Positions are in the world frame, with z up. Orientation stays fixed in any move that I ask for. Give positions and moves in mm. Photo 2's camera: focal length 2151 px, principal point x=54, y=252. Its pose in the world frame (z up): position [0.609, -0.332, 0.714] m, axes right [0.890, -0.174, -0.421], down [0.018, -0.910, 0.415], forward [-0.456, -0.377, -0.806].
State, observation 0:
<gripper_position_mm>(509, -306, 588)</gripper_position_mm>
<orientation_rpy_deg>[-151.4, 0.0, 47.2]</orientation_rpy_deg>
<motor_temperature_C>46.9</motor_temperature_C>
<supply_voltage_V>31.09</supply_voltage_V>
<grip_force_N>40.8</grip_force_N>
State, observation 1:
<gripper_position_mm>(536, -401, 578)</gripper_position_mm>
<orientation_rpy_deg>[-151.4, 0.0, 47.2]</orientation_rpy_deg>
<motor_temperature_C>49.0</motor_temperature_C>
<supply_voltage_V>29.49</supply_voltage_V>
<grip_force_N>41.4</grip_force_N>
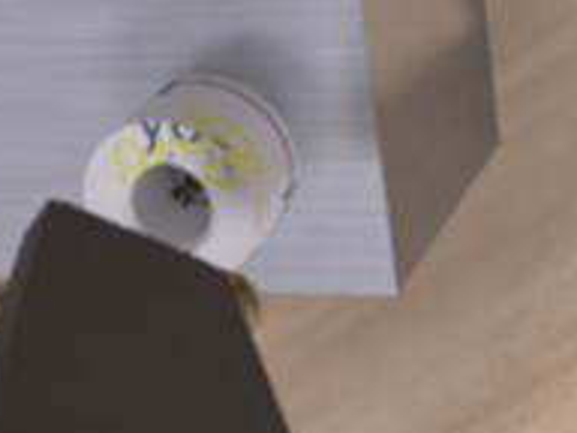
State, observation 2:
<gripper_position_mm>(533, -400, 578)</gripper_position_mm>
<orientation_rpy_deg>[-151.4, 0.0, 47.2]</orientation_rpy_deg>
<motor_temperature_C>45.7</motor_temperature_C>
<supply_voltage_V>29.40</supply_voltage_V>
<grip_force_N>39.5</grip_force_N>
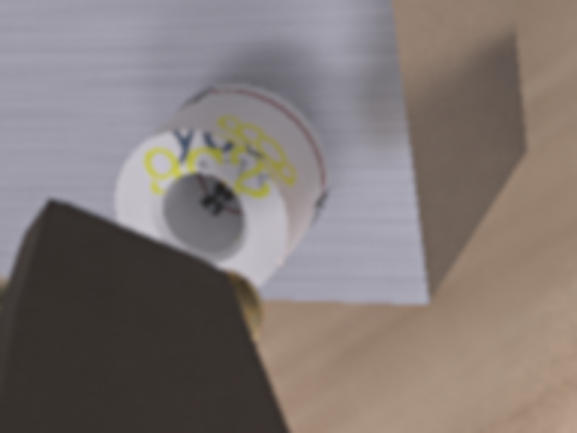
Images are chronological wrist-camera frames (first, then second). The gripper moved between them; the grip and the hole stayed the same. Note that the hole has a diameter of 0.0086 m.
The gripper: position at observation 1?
(536, -401, 578)

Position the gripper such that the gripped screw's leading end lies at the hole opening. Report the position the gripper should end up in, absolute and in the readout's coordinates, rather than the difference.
(527, -395, 568)
